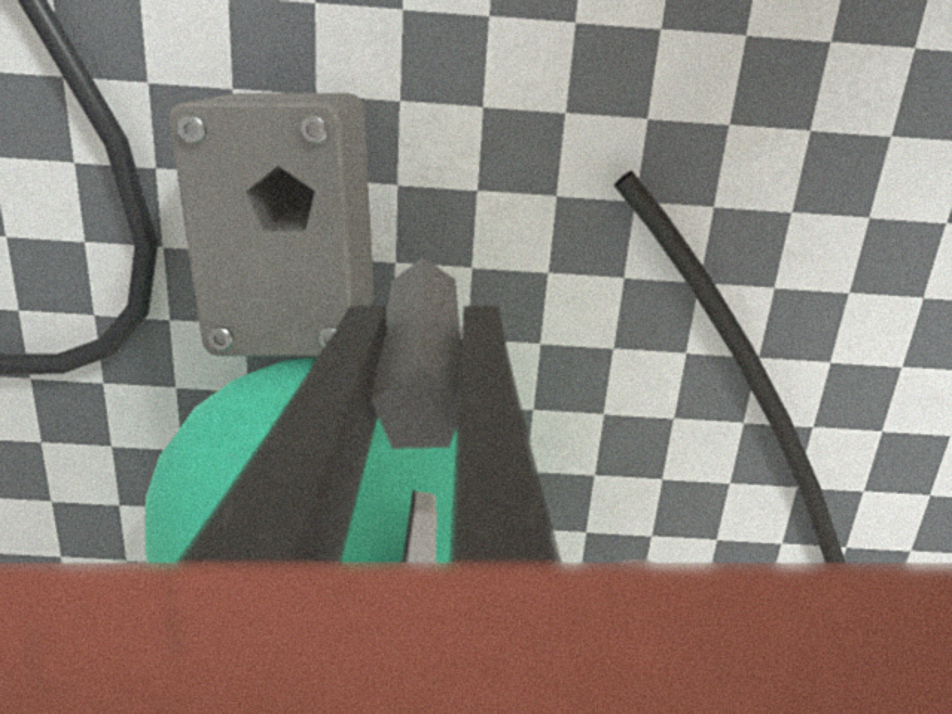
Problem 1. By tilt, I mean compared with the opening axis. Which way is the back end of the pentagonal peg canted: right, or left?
It's canted right.

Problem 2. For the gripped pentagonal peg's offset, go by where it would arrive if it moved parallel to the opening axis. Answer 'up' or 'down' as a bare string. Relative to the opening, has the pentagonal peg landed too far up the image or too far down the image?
down

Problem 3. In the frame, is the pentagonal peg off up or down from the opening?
down

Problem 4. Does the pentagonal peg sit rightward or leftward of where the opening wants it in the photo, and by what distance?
Rightward, 33.9 mm
